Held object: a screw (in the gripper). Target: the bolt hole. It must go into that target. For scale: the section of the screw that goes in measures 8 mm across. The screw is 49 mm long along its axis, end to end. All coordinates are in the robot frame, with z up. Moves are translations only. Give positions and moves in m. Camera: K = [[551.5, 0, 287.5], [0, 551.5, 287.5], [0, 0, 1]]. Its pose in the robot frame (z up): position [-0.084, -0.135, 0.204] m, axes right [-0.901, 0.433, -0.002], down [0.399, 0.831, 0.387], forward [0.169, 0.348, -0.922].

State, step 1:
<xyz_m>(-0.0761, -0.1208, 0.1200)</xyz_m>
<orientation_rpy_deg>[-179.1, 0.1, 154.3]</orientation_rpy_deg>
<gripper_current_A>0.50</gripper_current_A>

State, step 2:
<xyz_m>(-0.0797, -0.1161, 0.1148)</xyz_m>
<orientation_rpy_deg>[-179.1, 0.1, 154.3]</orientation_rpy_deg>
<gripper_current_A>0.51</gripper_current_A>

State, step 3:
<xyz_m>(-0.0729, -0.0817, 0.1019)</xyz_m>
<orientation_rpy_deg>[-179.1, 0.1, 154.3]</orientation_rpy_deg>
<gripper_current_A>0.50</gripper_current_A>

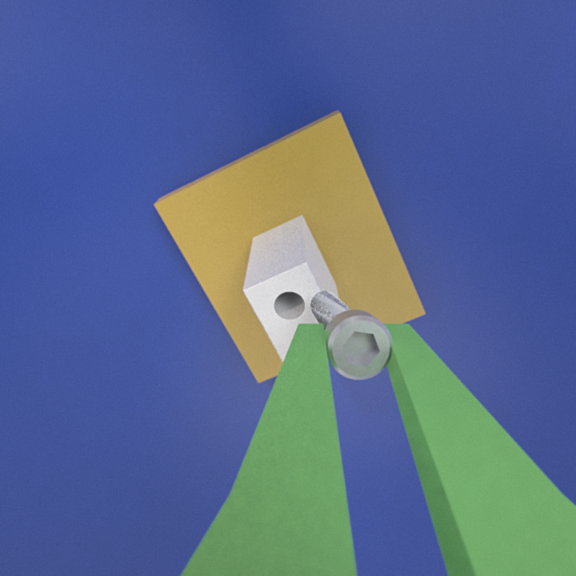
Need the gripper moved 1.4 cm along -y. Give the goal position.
(-0.0729, -0.0957, 0.1019)

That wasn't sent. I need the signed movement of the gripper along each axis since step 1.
(0.0032, 0.0391, -0.0181)

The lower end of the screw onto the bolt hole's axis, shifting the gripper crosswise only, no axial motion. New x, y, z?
(-0.0628, -0.0826, 0.1019)
